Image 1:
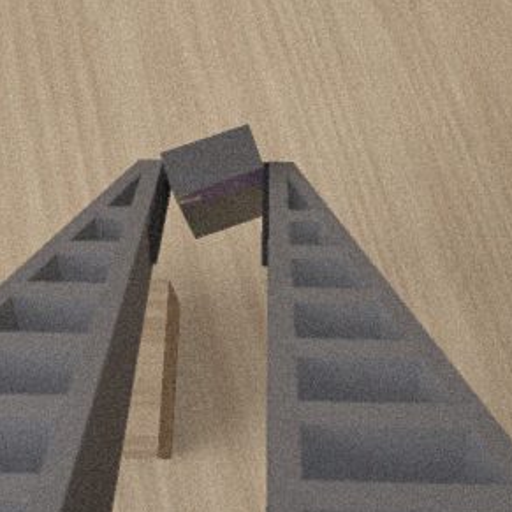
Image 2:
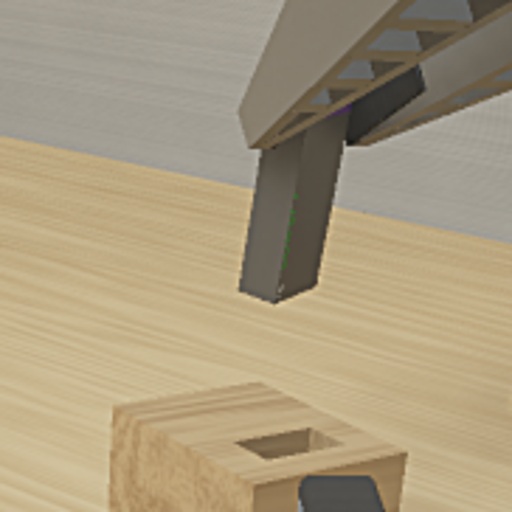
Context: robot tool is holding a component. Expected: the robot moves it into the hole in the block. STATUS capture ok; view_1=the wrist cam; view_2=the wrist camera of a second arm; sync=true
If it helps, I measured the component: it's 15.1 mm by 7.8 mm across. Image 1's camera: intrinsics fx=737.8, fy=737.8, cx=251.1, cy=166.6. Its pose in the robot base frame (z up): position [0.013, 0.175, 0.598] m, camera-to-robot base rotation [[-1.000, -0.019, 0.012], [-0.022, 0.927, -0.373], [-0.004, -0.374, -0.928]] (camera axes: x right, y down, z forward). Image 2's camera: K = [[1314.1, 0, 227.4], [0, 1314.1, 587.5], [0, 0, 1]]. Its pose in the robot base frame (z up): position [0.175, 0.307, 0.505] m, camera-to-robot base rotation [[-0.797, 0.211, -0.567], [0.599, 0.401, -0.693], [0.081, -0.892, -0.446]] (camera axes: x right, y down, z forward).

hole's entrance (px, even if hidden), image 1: (90, 401)
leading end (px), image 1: (223, 210)
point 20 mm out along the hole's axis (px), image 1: (67, 392)
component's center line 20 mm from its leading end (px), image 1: (218, 189)
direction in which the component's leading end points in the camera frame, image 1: [0.01, 0.26, 0.97]
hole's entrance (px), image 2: (289, 443)
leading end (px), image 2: (277, 289)
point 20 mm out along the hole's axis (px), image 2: (303, 315)
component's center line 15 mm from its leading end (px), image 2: (292, 208)
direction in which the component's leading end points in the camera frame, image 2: [-0.15, 0.83, 0.53]
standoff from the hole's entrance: 12.2 mm
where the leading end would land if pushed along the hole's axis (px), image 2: (271, 354)
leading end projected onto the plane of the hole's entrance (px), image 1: (225, 227)
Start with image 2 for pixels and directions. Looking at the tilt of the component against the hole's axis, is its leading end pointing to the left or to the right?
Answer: left
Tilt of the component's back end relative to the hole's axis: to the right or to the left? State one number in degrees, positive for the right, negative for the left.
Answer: 5
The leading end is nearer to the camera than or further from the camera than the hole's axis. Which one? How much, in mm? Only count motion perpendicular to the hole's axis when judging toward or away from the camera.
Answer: 47.0 mm further
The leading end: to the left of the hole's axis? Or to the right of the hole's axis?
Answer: left
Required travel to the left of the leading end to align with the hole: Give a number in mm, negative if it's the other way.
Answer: -4.7
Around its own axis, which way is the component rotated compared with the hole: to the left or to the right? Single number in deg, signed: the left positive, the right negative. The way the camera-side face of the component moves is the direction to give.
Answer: -20
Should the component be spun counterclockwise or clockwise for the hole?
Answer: Clockwise
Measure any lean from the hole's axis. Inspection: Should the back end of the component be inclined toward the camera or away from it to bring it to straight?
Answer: The back end should be inclined 5° away from the camera.
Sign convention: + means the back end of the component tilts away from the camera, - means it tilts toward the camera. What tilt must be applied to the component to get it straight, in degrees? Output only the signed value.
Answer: +5
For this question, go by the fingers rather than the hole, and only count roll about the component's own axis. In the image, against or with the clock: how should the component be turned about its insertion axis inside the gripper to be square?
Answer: with the clock
